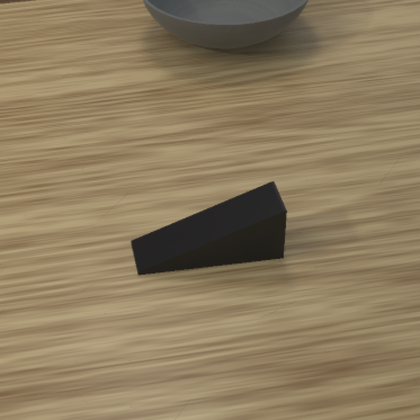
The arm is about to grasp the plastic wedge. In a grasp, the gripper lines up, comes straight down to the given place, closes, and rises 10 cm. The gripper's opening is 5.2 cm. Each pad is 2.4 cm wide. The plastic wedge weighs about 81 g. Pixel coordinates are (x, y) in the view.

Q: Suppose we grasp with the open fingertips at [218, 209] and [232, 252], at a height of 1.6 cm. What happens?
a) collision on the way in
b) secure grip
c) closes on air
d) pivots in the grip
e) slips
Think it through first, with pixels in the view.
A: Way in: clear.
The fingers overlap it by 1.7 cm from their tips.
Width at the pads: 3.6 cm
Once gripped, the pads press on it head-on.
Weight: about 81 g
Center of mass: [227, 233], 0.1 cm horizontally from the middle of where it's gripped
The pads can hold that.
Answer: b
